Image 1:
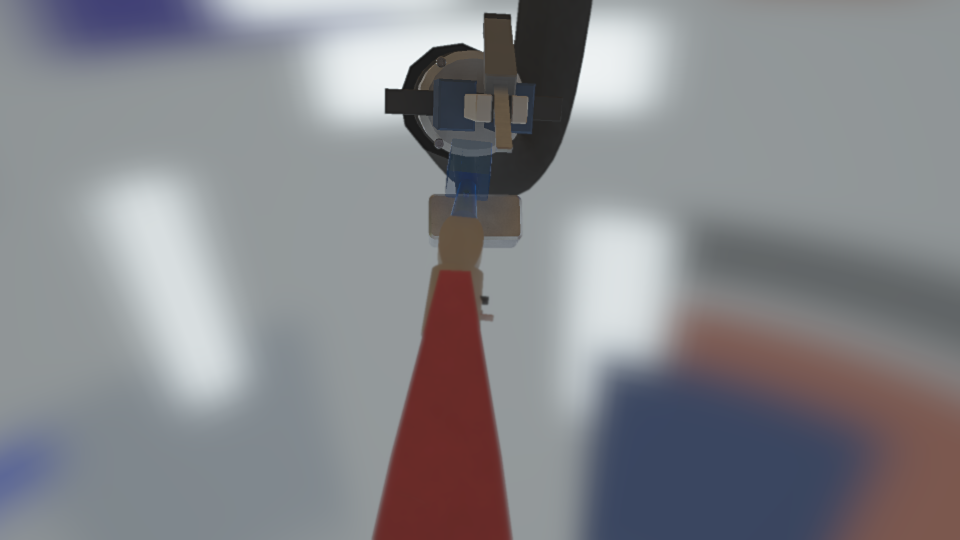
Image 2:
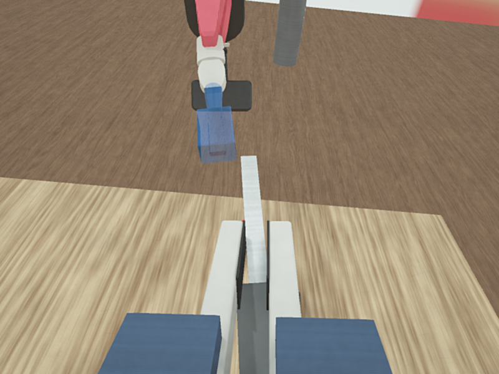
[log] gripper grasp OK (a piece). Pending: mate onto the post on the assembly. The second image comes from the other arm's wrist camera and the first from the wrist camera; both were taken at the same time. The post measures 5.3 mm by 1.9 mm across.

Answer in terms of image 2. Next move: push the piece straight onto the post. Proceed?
Not yet. Swing the piece's rear end 3° to the right, pivoting on its leading end. Turn it 2° anticlockwise, as seen from its rear end. Move the piece 11 mm to the right. Then slide it straight on.

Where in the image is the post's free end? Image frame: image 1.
(504, 150)

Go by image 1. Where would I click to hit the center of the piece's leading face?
(471, 152)

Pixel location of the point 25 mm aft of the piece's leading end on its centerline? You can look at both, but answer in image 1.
(466, 197)

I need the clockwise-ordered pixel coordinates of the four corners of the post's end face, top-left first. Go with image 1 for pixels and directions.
(497, 148), (510, 149), (510, 151), (497, 151)

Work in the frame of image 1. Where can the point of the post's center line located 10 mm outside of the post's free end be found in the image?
(505, 167)

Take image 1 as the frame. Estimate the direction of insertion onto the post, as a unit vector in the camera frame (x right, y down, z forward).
[0.00, -0.69, 0.73]

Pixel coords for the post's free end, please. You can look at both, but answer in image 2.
(248, 156)

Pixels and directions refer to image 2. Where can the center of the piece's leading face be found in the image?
(217, 153)

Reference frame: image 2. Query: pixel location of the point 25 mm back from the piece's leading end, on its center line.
(214, 107)

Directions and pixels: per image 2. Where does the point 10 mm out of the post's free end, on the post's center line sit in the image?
(246, 136)

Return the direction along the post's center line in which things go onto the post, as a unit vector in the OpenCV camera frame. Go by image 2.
[0.06, 0.80, -0.60]

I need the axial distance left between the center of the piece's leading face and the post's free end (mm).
2

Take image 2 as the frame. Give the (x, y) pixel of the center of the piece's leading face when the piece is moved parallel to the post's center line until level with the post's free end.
(217, 157)

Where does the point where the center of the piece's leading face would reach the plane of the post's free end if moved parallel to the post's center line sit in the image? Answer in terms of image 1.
(471, 150)
